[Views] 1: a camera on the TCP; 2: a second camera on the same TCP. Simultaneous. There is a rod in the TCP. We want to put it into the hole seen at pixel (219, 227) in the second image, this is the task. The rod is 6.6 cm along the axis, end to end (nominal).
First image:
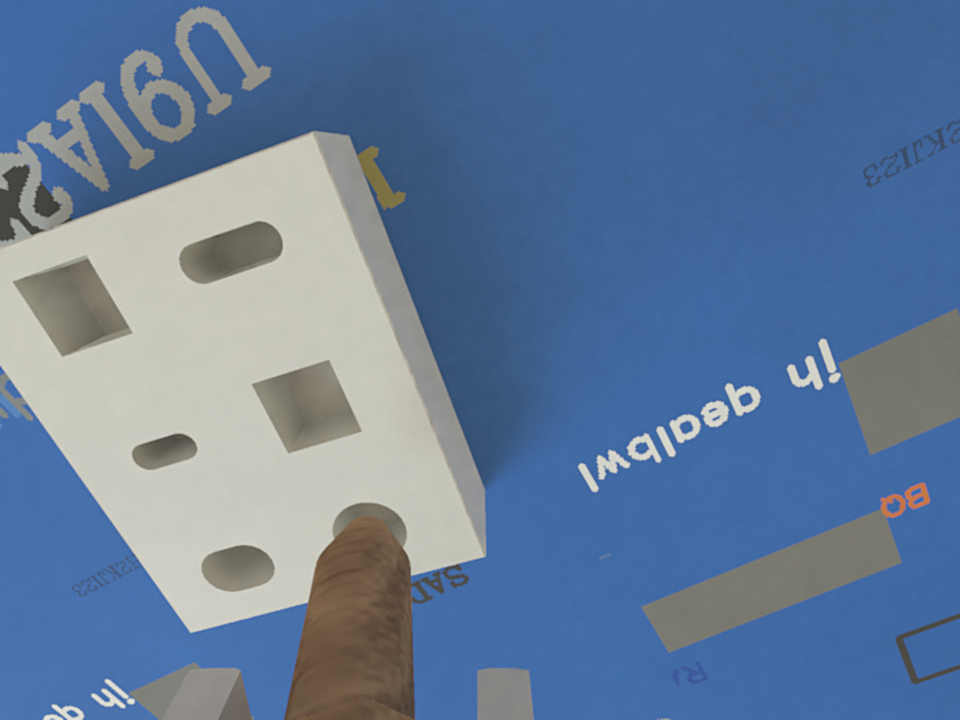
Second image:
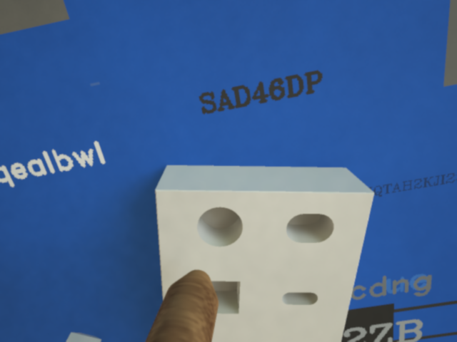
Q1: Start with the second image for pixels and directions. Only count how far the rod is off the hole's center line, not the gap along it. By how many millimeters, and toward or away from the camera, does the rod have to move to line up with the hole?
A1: 12 mm toward the camera.

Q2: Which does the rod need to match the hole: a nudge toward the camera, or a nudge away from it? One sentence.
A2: It needs a nudge toward the camera.

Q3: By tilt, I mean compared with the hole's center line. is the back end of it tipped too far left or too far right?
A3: left

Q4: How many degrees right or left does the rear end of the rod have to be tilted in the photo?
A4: 8° right.

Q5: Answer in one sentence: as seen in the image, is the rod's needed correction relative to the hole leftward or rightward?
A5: Its needed correction is rightward.

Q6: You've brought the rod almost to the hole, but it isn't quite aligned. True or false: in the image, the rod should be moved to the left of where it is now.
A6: False

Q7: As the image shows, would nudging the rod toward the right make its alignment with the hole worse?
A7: No

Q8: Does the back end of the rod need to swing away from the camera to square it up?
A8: Yes
